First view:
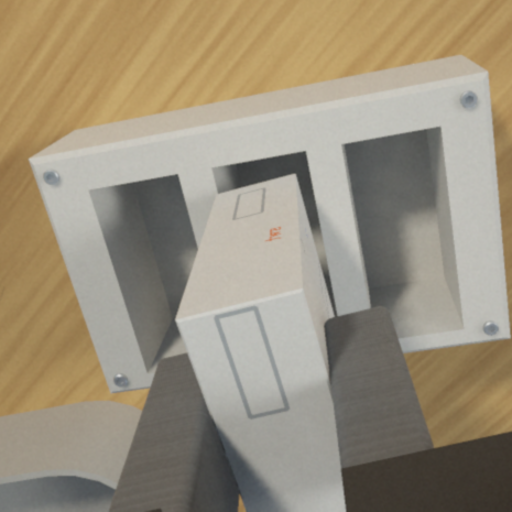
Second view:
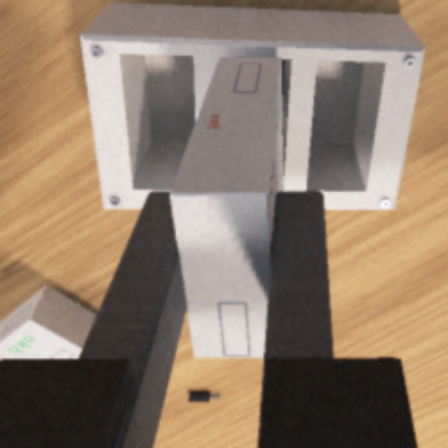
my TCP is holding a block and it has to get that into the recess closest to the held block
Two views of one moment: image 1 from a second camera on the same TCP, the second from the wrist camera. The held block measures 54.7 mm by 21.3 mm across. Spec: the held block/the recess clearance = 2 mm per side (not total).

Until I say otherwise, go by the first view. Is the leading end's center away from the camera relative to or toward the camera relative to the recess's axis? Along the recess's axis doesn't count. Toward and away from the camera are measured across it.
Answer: away
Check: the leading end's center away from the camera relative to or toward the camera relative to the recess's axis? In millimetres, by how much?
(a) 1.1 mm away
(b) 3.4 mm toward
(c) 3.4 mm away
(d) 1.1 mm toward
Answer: c
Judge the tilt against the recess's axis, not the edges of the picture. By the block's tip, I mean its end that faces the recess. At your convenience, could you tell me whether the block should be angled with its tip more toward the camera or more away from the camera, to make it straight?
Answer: Toward
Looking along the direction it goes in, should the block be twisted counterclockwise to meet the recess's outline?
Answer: No.
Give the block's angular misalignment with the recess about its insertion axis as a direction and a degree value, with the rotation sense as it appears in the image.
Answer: anticlockwise 4 deg
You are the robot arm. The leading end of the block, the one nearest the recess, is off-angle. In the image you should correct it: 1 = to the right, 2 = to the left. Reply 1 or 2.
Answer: 1
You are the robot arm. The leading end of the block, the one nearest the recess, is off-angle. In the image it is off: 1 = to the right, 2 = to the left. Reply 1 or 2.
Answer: 2
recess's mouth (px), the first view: (280, 261)
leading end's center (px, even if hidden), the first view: (283, 277)
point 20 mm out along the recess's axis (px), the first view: (275, 293)
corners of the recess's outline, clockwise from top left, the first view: (211, 167), (306, 150), (343, 346), (258, 358)
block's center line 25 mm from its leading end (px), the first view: (283, 318)
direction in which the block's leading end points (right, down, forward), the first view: [0.00, -0.37, 0.93]
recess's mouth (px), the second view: (254, 128)
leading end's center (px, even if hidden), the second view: (253, 123)
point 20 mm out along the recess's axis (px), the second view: (252, 160)
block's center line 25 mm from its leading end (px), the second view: (247, 164)
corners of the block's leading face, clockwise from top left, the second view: (220, 57), (279, 57), (282, 181), (230, 182)
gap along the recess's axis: 2.4 mm
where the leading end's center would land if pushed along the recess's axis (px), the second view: (253, 120)
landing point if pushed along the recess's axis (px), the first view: (283, 273)
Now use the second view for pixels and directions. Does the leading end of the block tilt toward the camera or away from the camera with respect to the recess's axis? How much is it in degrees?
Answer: toward, 1°
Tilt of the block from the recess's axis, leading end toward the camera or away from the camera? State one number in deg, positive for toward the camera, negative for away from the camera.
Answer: 1
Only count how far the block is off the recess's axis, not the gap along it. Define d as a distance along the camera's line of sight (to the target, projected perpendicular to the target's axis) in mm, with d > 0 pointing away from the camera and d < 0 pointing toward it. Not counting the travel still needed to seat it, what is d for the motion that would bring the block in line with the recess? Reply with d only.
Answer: 3.7
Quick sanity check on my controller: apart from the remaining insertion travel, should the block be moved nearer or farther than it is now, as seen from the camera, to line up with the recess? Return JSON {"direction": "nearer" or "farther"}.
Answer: {"direction": "farther"}
